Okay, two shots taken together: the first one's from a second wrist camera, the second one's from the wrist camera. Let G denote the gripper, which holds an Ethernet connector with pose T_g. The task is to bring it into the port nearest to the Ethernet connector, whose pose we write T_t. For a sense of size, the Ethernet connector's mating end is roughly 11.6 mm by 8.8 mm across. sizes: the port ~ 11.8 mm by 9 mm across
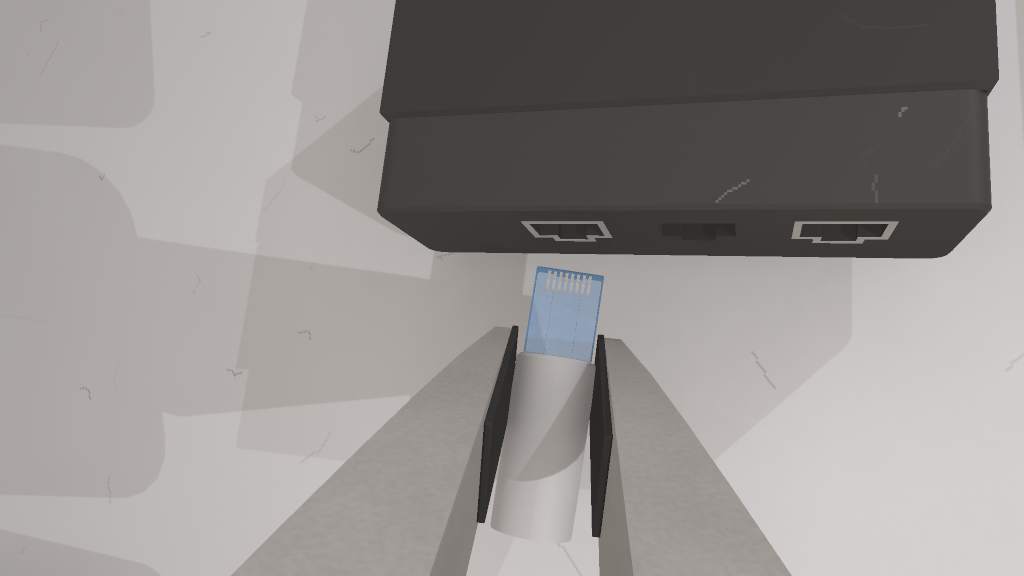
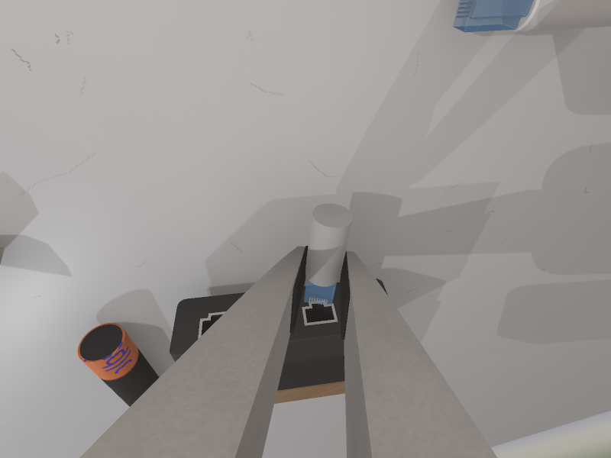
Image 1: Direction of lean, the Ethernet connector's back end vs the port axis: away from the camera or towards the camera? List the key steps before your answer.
If it were straight, the Ethernet connector would be seen about 77° from end-on
It's seen about 80° from end-on
Its back end leans 80 - 77 = 3° away from the camera, so its tip points towards the camera
=> away

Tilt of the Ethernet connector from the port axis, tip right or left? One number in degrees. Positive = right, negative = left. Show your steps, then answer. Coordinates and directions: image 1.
Tip at (570, 273)
30 mm back along its center line: (543, 445)
If it were straight, that would be at (555, 447)
The difference has a component of 12.1 px left
At about 5.95 px/mm, that's 12.1 / 5.95 = 2.0 mm
Its back end leans asin(2.0 / 30) = 4° that way, so its tip points right
=> 4

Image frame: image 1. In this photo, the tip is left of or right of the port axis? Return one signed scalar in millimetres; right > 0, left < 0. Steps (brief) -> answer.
Tip at (570, 273), port at (567, 229)
Gap along the axis ≈ 7.0 mm
Pushed straight in, it lands at (573, 235)
Its miss has a component of 6.4 px right
Scale that way ≈ 5.72 px/mm
Offset = 6.4 / 5.72 = 1.1 mm
=> 1.1

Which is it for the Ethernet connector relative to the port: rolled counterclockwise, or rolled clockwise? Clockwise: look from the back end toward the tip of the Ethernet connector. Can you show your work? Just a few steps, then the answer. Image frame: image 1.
Across its tip, its midline runs from (537, 268) to (603, 278)
Matched to the port, that would run from (538, 270) to (602, 277)
So it's rolled about 15° clockwise
=> clockwise

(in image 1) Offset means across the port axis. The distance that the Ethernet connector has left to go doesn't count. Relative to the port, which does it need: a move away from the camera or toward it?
toward

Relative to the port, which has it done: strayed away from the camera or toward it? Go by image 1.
away
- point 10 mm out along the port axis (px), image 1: (562, 286)
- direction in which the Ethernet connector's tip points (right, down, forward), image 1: [0.16, -0.98, 0.13]
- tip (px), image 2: (318, 298)
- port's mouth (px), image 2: (319, 314)
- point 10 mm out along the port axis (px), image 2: (320, 300)
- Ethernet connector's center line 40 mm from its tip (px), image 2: (331, 224)
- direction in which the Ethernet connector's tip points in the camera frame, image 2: [-0.09, 0.77, 0.63]
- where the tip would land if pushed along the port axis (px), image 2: (317, 307)

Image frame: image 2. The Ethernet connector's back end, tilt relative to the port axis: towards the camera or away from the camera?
away

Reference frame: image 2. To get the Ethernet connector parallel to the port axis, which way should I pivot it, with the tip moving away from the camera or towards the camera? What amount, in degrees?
away, 4 degrees
